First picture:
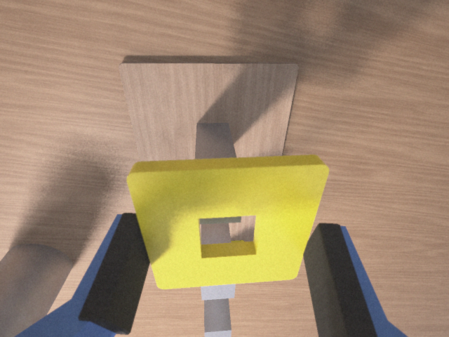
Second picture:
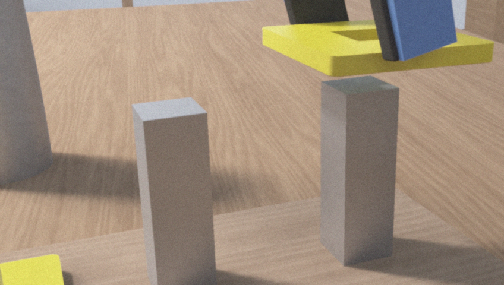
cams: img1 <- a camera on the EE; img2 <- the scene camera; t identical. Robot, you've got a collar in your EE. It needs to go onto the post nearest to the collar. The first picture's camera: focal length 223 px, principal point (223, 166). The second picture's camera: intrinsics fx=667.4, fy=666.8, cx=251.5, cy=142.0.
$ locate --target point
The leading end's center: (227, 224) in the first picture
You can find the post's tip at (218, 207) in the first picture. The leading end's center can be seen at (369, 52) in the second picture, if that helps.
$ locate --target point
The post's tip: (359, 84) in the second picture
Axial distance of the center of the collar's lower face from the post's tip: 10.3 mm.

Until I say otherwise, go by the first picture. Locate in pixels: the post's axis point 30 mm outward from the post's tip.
(225, 288)

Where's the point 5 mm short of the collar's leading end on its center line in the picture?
(229, 236)

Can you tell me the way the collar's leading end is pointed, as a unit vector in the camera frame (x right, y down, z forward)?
[-0.08, -0.54, 0.84]

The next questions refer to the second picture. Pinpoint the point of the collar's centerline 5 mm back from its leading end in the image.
(370, 36)

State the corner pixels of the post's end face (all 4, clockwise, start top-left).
(320, 81), (370, 75), (399, 87), (346, 94)

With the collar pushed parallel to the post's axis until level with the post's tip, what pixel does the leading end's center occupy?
(368, 85)

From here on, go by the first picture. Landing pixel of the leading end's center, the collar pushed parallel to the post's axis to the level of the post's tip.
(225, 202)

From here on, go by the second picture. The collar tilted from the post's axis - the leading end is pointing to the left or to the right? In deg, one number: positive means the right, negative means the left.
-1.3

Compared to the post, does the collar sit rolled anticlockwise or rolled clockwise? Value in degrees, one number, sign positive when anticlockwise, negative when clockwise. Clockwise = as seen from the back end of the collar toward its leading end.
0.8

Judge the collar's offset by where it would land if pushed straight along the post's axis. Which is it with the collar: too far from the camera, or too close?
Too close to the camera, 1.1 mm.

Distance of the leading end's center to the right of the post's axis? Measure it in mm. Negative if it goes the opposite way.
3.0

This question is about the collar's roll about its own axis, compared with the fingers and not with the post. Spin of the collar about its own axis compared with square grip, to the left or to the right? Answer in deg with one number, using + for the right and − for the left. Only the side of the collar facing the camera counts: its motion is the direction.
1.0
